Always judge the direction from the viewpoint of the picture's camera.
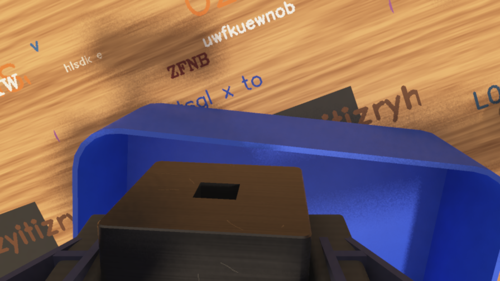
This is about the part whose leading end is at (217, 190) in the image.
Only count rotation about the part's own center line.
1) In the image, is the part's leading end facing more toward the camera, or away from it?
toward
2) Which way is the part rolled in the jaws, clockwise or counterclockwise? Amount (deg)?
4° clockwise
